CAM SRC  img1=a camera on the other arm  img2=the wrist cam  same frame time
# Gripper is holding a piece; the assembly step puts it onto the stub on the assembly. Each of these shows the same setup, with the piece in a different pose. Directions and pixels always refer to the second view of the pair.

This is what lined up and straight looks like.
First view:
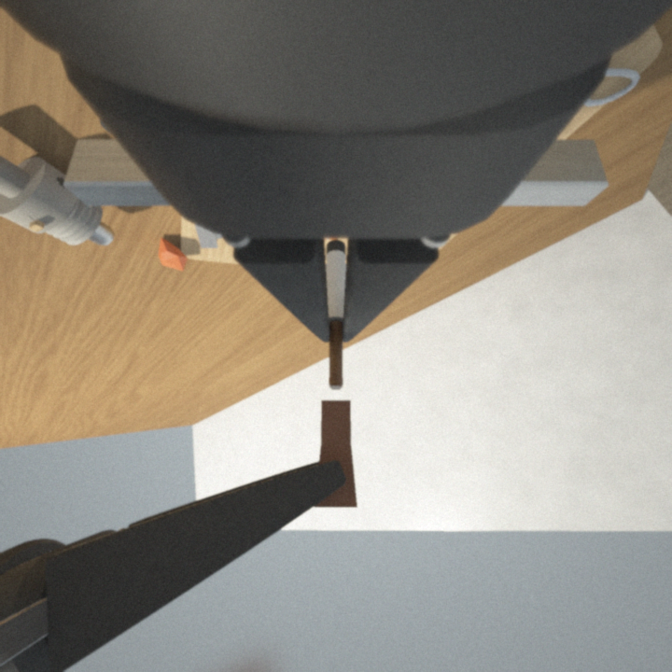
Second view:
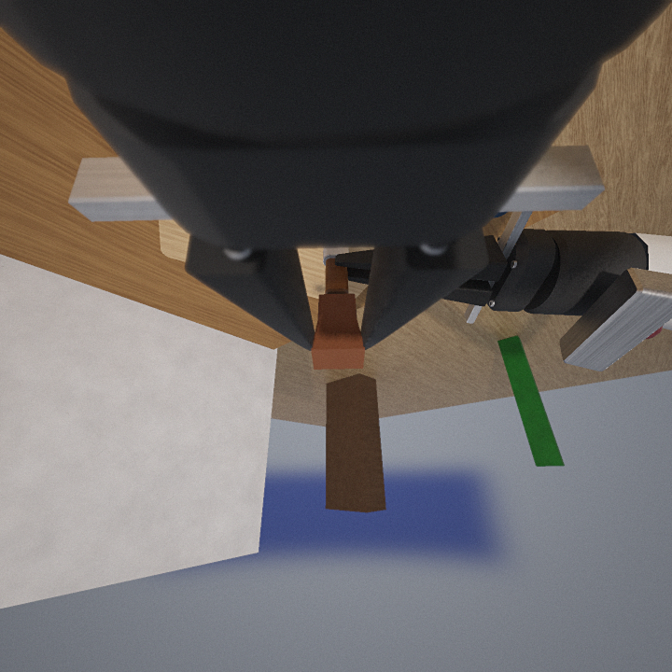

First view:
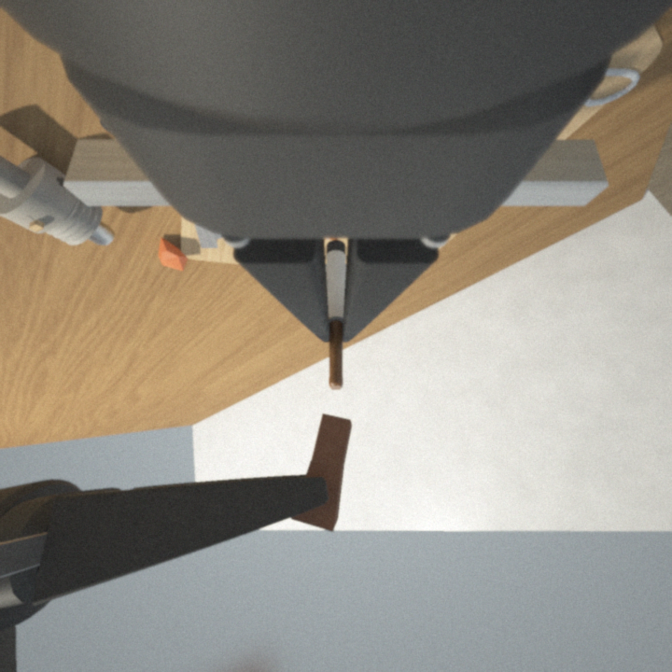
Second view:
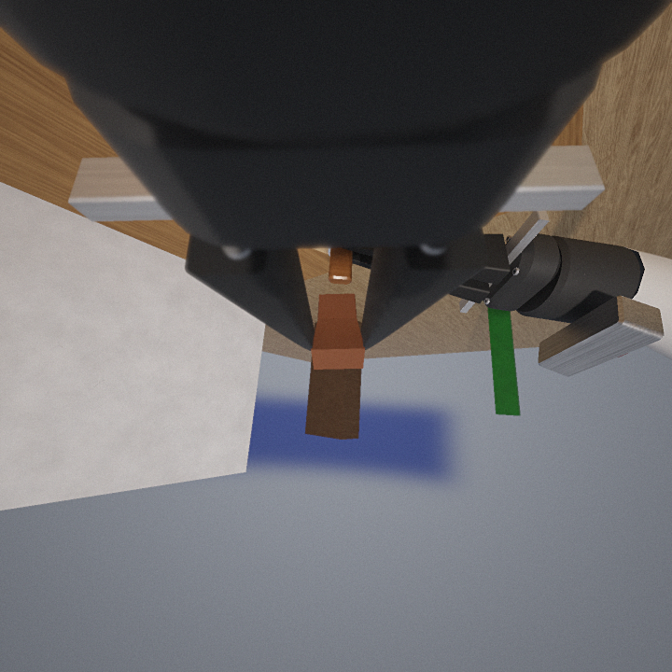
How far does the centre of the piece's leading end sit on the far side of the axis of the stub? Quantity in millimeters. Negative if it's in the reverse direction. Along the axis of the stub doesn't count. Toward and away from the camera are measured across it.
1.2
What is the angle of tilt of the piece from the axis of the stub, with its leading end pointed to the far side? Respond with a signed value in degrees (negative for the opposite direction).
13
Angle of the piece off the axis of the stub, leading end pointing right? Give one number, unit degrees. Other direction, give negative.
-3
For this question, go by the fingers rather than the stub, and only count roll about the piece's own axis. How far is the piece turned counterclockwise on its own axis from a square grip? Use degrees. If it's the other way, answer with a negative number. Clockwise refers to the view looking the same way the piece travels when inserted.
0

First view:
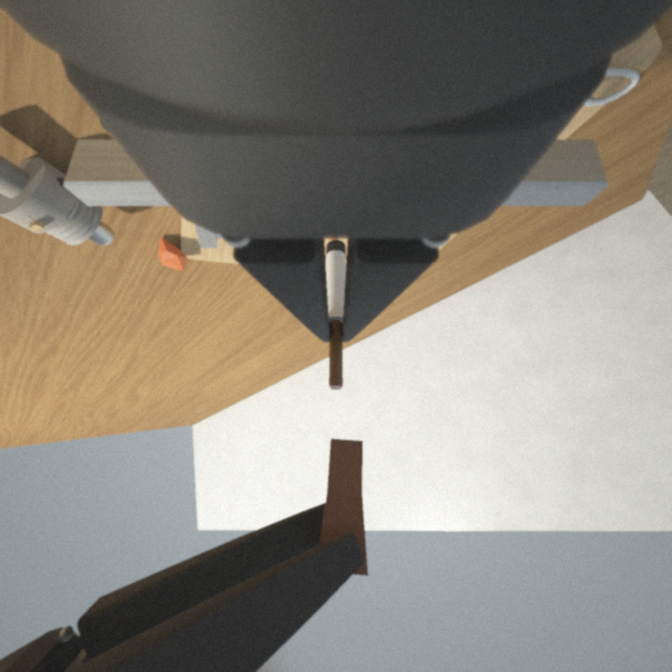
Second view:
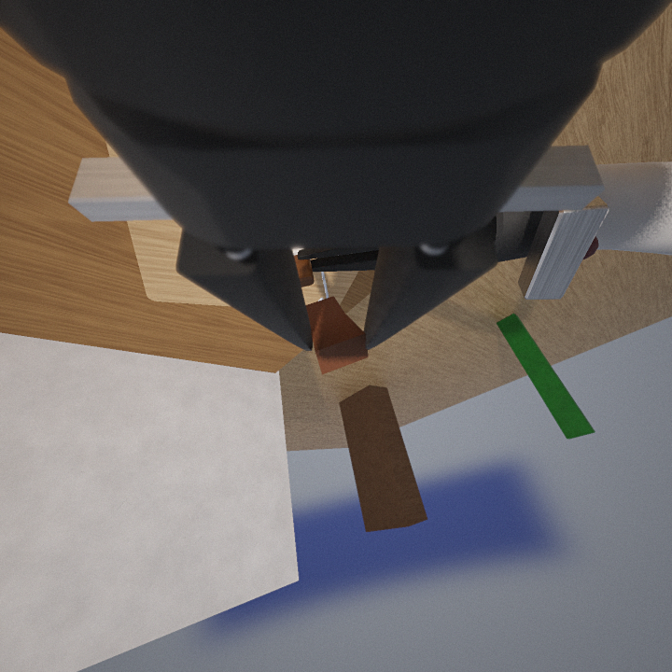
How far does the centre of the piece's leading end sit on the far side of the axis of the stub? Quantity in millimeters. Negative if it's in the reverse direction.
3.8
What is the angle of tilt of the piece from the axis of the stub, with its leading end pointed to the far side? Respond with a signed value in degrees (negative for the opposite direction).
5
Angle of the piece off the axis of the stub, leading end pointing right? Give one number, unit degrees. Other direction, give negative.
-10
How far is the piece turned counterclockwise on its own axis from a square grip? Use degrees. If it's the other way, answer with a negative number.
8

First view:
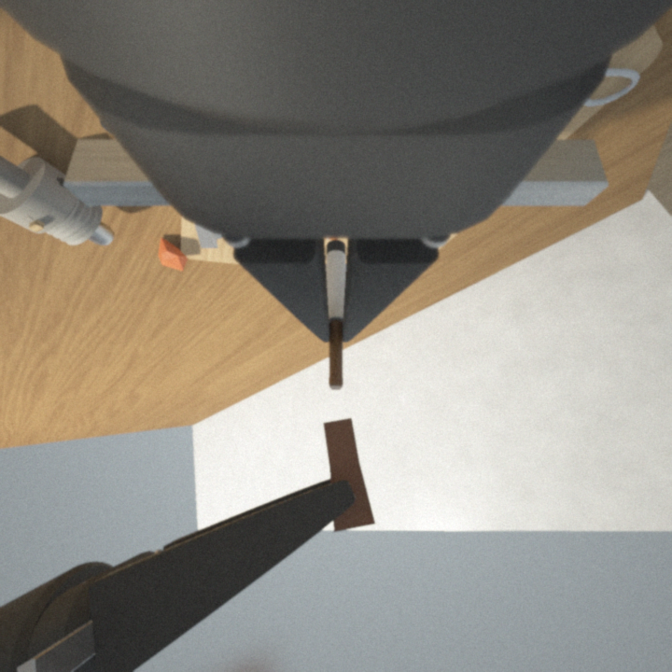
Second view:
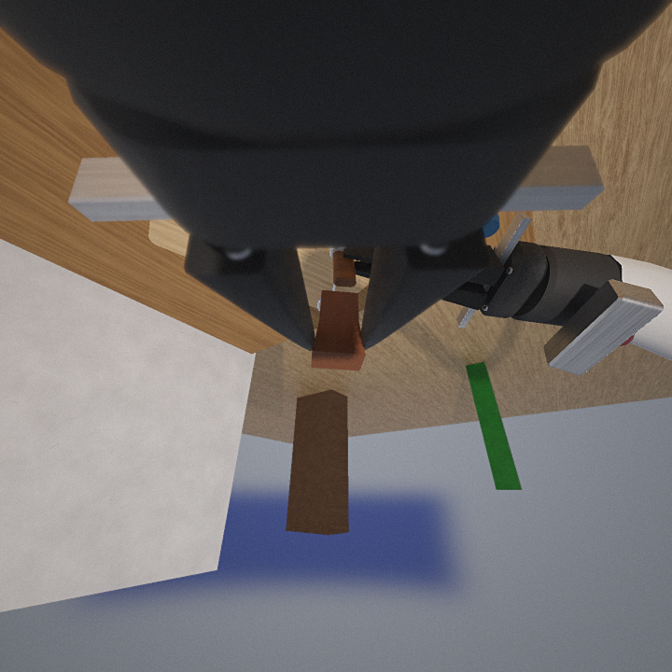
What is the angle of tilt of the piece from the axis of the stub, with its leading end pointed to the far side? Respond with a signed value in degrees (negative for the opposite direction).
-9
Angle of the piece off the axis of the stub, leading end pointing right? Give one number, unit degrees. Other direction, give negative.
3
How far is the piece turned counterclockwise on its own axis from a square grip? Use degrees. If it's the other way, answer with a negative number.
-7
